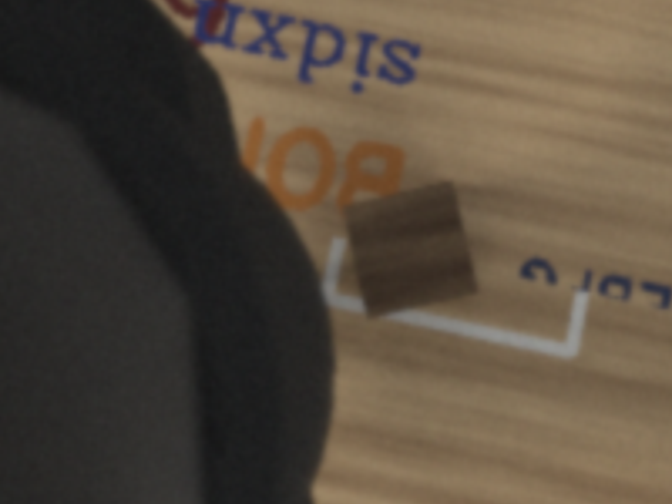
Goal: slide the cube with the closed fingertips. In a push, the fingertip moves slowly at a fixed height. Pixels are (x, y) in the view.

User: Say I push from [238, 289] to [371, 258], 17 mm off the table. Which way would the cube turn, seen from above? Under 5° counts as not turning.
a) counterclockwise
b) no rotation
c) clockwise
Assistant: b
